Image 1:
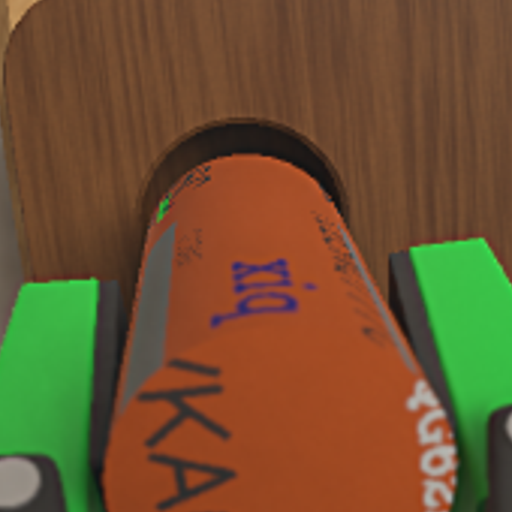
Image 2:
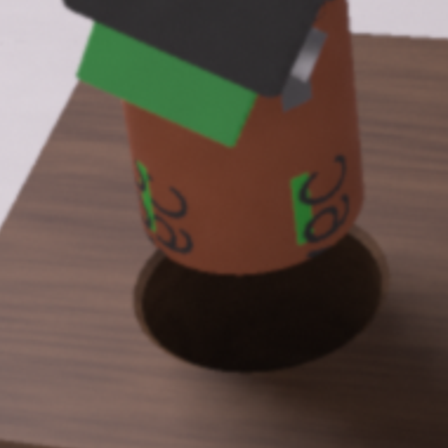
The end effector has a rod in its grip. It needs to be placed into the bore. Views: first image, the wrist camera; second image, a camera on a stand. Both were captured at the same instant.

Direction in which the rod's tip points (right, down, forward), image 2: [0.18, 0.69, 0.70]
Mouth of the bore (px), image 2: [260, 286]
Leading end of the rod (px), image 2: [251, 201]
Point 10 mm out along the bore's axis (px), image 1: [245, 244]
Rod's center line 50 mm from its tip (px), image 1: [273, 433]
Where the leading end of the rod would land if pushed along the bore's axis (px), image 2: [262, 286]
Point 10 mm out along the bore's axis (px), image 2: [251, 218]
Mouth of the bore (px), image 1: [242, 224]
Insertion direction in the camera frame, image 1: [-0.09, -0.08, 0.99]
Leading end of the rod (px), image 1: [246, 252]
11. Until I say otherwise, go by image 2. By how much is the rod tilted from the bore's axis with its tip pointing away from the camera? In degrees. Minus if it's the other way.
0
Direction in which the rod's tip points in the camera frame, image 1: [-0.09, -0.08, 0.99]
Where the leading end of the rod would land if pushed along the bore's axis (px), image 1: [242, 226]
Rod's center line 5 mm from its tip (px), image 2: [247, 165]
